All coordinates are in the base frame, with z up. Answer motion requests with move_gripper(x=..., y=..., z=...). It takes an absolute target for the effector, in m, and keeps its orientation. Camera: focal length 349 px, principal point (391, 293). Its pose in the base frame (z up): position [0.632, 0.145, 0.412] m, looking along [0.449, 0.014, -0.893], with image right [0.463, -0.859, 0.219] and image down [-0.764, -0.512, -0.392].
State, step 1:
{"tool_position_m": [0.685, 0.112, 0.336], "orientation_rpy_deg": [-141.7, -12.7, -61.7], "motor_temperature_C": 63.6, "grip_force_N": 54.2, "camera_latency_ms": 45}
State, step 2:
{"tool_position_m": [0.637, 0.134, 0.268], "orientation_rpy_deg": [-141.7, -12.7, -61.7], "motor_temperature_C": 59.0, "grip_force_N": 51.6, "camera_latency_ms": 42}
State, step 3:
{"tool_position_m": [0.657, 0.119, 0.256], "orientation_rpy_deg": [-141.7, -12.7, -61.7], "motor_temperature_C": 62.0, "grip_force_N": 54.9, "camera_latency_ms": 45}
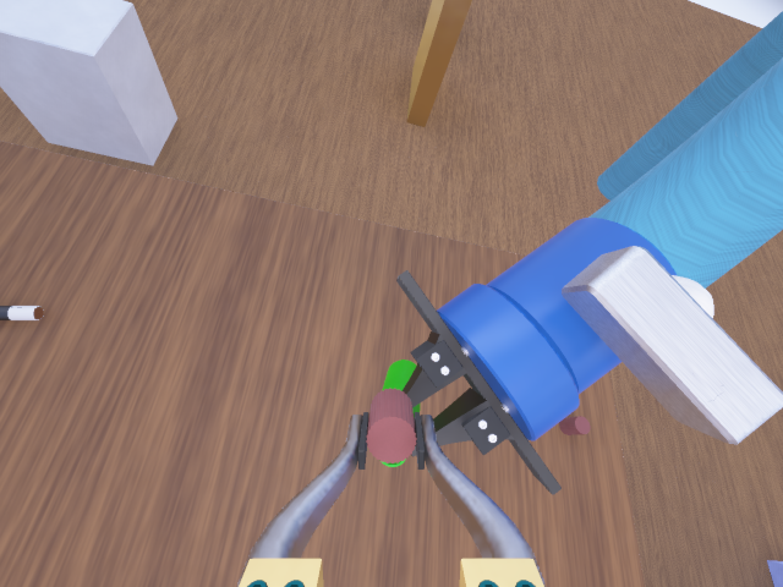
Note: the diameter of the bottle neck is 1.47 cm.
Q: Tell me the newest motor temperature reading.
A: 62.0 C

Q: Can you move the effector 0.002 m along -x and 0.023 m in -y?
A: move_gripper(x=0.655, y=0.096, z=0.256)

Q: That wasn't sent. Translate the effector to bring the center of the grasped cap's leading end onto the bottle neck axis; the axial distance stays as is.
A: move_gripper(x=0.641, y=0.107, z=0.244)
